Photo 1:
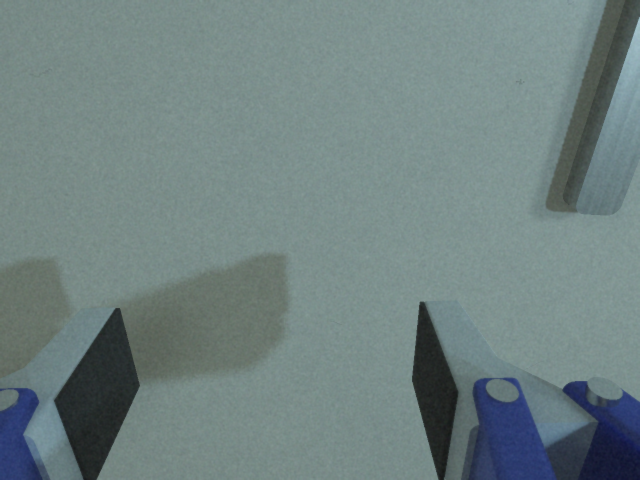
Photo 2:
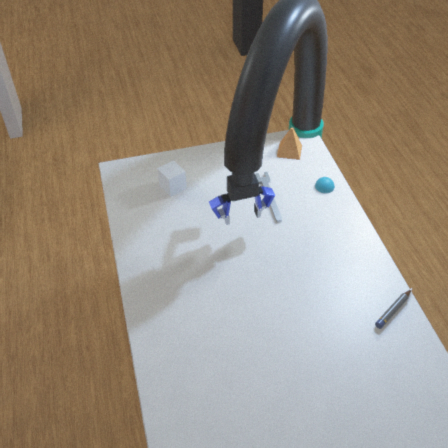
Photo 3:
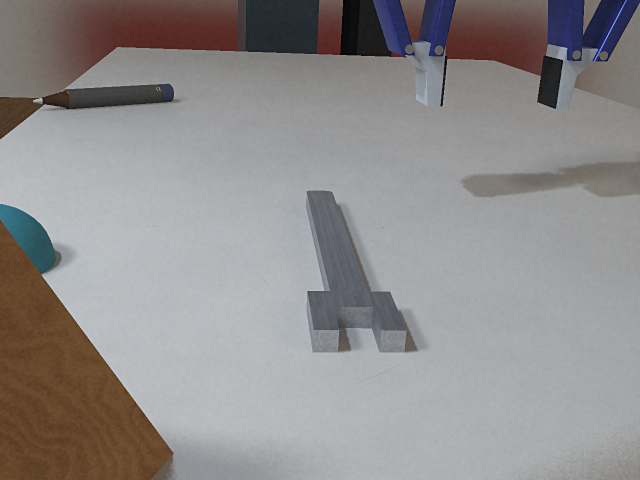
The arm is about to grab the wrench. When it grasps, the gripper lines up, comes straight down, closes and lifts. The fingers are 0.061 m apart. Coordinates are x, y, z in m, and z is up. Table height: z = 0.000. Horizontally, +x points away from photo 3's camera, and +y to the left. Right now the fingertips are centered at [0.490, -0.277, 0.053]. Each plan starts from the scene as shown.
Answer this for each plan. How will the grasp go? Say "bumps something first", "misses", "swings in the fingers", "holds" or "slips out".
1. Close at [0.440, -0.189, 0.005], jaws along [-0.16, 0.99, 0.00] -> holds
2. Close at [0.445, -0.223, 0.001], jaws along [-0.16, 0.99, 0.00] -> bumps something first
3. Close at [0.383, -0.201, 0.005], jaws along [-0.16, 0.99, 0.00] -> holds
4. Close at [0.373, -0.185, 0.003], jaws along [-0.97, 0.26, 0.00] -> bumps something first
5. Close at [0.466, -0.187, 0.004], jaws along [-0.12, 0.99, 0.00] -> holds
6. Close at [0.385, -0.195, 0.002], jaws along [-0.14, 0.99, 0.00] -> holds
